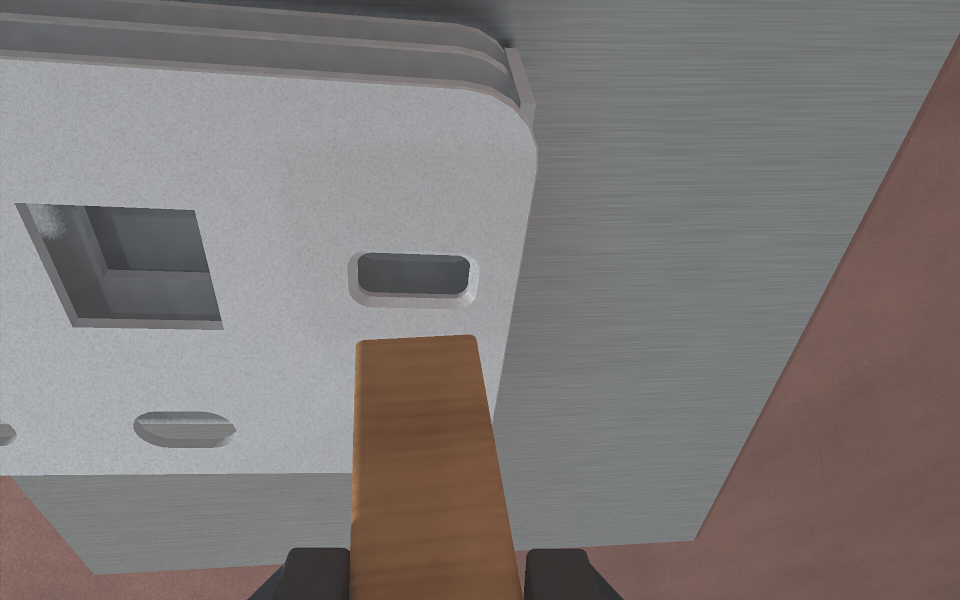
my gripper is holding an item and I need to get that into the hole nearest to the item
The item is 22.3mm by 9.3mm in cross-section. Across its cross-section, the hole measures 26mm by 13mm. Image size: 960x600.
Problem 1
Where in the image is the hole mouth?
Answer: (413, 280)
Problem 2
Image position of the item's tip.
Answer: (416, 352)
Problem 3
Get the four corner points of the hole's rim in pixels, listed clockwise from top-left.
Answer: (355, 256), (472, 260), (467, 303), (357, 300)
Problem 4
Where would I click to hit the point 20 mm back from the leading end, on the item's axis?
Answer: (423, 440)
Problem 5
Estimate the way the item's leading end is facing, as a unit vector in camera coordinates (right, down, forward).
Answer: [-0.13, -0.66, 0.74]
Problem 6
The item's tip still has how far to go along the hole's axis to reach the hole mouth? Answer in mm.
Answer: 29.0 mm
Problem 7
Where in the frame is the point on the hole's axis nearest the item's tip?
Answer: (412, 375)
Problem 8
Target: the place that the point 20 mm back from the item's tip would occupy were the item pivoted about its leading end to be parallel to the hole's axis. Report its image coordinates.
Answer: (416, 440)
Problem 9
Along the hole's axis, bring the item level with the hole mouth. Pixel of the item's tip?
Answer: (417, 258)
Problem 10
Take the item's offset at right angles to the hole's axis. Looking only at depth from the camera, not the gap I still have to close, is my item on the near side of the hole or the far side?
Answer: It's on the near side.
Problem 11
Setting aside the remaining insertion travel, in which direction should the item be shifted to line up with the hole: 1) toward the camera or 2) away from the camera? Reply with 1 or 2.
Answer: 2
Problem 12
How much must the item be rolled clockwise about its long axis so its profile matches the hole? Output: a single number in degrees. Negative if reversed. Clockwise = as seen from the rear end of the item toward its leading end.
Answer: +2
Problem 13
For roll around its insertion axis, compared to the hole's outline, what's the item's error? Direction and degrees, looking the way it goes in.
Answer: Counterclockwise 2°
